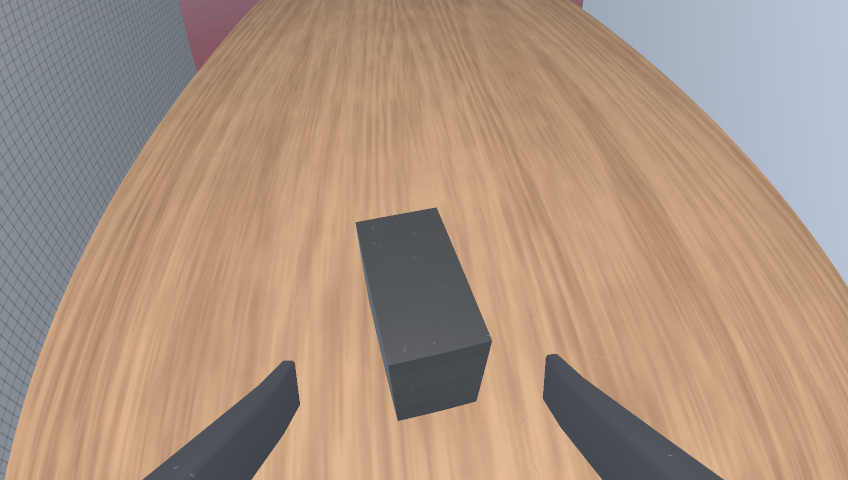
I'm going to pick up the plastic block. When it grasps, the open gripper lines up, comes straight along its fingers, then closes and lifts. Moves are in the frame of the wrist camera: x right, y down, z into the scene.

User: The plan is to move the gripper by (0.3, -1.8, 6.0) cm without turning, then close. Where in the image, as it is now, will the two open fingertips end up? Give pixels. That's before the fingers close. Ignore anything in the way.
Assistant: (340, 300) and (515, 295)

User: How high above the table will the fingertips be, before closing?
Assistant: 4.5 cm

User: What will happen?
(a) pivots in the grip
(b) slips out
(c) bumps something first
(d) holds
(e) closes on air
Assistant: d

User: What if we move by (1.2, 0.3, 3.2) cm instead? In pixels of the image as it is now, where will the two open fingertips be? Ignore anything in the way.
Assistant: (350, 364) and (550, 357)

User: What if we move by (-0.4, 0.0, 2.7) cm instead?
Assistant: (308, 360) and (514, 356)

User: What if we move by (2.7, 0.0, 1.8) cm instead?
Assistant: (386, 370) and (599, 358)

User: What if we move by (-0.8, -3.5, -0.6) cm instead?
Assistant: (260, 274) and (526, 269)

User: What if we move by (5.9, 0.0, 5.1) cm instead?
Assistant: (469, 347) and (635, 334)

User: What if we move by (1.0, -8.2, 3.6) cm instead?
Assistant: (346, 142) and (543, 140)

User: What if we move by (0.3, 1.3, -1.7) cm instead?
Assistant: (293, 445) and (564, 437)
